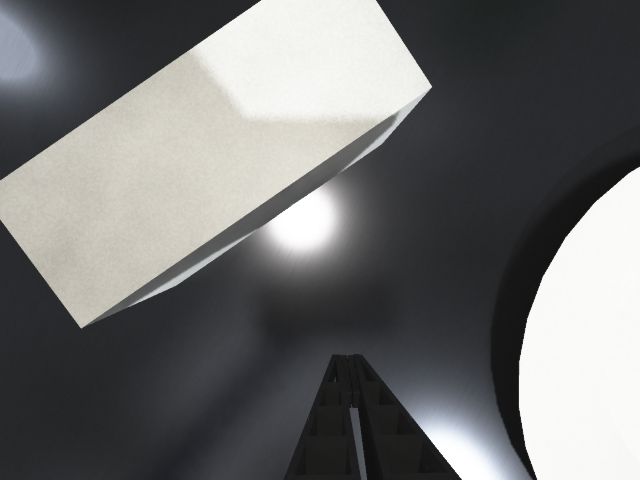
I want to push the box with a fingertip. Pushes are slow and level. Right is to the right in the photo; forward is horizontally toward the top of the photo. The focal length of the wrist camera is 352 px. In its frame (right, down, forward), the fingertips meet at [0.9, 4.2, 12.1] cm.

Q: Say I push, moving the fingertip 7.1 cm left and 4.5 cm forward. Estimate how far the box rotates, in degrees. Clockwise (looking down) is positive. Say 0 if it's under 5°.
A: 19

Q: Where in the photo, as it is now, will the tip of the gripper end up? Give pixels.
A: [133, 231]

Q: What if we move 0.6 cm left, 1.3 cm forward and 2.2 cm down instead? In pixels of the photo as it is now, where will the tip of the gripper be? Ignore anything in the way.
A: [325, 309]

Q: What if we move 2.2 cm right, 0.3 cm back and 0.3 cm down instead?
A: [408, 366]
